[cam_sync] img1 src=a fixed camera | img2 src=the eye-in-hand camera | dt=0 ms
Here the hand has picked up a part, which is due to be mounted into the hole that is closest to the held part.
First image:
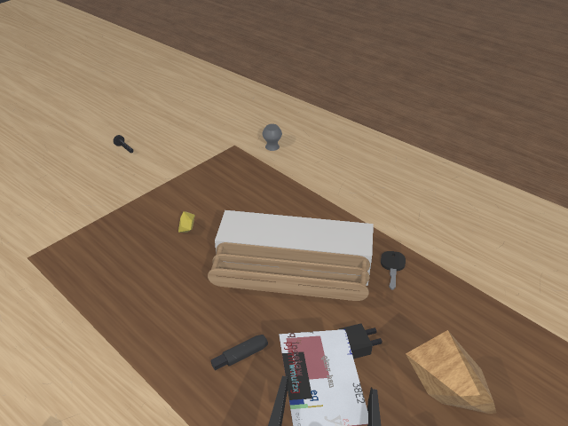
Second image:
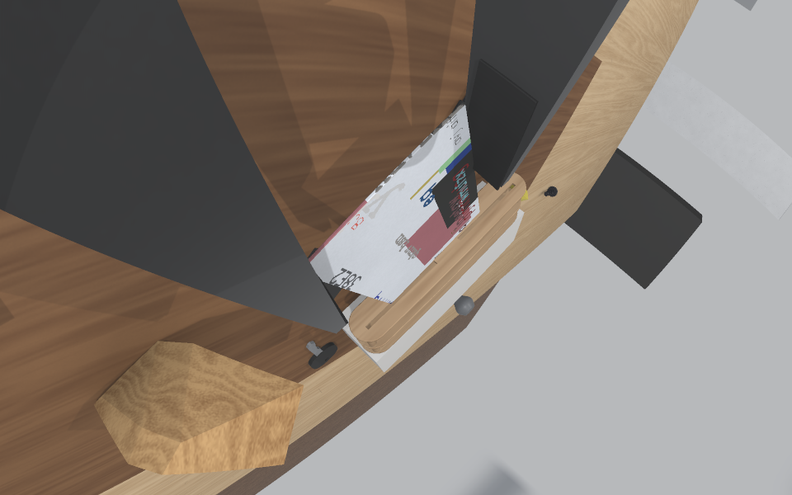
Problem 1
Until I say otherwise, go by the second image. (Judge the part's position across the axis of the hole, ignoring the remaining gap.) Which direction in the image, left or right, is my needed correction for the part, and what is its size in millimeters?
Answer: Left, 17.8 mm
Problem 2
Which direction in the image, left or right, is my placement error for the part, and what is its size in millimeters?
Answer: Right, 17.8 mm
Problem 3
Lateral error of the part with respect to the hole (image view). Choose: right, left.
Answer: Right
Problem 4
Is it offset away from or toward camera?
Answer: Toward
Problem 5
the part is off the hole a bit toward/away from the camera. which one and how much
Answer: toward, 7.4 mm
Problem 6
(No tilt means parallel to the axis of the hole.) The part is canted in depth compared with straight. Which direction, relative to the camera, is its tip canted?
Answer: Away from the camera
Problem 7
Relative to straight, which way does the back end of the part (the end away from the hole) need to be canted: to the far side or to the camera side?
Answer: Far side
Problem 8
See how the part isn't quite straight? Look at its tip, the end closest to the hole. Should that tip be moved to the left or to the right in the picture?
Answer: Left
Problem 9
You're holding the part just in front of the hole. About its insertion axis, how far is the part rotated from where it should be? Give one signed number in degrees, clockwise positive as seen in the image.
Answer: +2°
